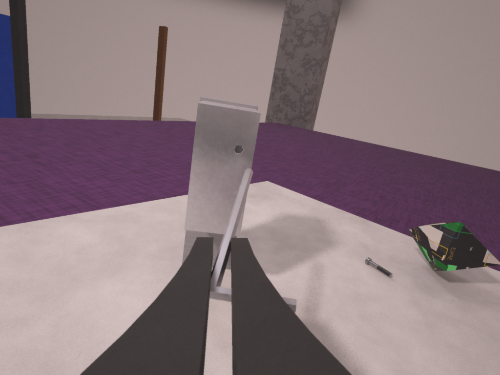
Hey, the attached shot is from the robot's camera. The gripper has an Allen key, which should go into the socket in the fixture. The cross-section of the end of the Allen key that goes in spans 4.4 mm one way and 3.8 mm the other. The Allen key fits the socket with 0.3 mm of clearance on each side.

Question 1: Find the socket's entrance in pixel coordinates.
[238, 149]
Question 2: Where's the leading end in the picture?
[249, 171]
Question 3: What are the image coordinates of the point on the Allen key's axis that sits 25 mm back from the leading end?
[240, 199]
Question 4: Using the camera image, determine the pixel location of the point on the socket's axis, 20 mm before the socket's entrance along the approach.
[240, 157]
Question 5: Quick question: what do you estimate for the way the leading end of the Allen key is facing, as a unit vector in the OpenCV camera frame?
[0.15, -0.55, 0.82]
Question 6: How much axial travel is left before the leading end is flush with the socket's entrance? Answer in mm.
Unclear when looking along the axis: roughly 3 to 21 mm. A look from the side would settle it.
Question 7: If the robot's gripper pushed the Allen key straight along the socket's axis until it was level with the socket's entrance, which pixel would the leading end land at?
[247, 166]
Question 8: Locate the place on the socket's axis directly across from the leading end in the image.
[239, 153]
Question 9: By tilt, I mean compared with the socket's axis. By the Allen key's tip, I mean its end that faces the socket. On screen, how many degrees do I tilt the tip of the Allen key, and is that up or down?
16°, down
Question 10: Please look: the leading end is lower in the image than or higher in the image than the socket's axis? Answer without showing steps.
Lower
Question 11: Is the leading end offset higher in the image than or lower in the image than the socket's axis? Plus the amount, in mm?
9.7 mm lower
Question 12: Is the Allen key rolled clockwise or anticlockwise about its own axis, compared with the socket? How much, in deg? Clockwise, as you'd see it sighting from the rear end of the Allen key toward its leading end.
Unclear from this view: somewhere between 1 degree anticlockwise and 31 degrees anticlockwise. A closer look or another angle would help.
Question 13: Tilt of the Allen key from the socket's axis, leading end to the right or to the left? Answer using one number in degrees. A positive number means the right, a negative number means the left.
13
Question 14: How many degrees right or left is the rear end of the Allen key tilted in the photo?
13° left.
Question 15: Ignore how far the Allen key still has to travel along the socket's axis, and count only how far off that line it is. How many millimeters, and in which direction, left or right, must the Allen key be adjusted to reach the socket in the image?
4.9 mm, left
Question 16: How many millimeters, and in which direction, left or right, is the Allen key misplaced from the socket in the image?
4.9 mm, right
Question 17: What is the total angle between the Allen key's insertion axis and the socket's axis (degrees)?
20
